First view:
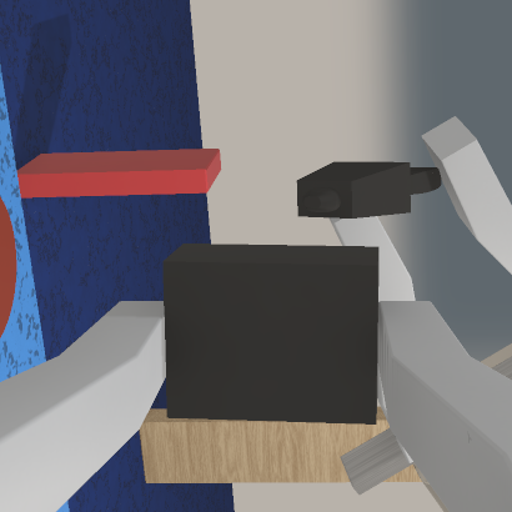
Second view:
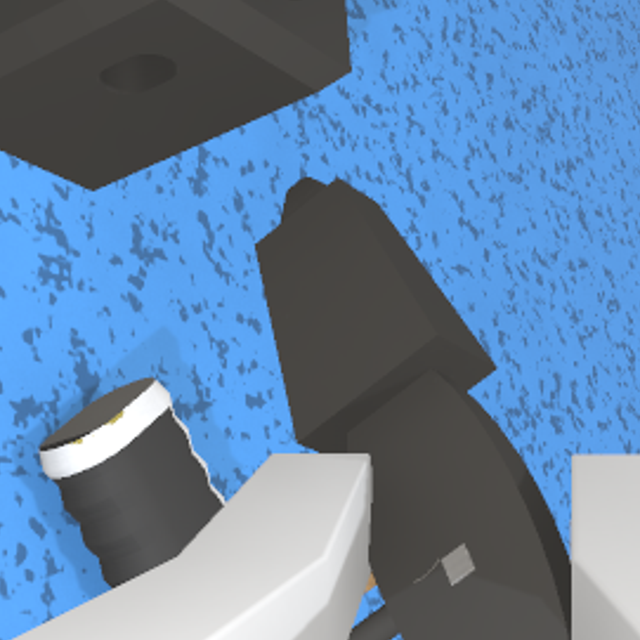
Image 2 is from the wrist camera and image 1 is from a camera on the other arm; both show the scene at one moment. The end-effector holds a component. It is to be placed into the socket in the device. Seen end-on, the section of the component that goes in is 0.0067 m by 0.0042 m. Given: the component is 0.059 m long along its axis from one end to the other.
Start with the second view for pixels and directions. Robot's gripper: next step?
Tilt the component's tail end 14.6° to the left and 15.0° further from the camera, pivoting on its tip. Move the component 14.5 mm to the left and 16.8 mm nearer to the camera. Then slide it straight in.
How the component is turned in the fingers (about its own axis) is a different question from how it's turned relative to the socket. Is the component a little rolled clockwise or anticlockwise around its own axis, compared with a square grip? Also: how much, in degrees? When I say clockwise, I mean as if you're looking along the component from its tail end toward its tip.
32.1° anticlockwise
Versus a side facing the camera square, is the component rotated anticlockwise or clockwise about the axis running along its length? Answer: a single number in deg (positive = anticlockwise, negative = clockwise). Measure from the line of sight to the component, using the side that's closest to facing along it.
23.6
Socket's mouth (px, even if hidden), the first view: [308, 330]
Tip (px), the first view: [312, 202]
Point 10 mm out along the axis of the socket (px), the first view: [313, 314]
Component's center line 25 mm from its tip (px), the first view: [366, 188]
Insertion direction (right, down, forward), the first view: [-0.08, 0.14, -0.99]
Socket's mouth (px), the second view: [138, 74]
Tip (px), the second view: [300, 188]
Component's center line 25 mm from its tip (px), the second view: [387, 379]
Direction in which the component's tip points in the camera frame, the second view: [-0.42, -0.72, 0.55]
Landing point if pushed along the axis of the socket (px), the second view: [298, 158]
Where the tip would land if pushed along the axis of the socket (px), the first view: [310, 205]
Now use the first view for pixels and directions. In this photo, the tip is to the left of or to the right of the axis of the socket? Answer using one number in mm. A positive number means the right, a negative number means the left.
0.4
